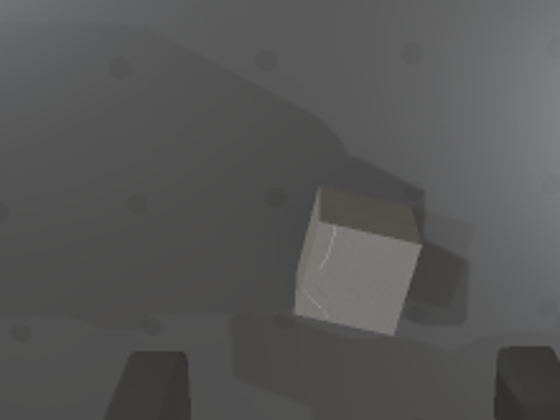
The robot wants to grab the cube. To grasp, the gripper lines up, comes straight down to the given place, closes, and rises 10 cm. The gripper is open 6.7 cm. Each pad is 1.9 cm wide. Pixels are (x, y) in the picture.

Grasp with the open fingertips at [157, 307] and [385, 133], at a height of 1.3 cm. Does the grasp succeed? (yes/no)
no
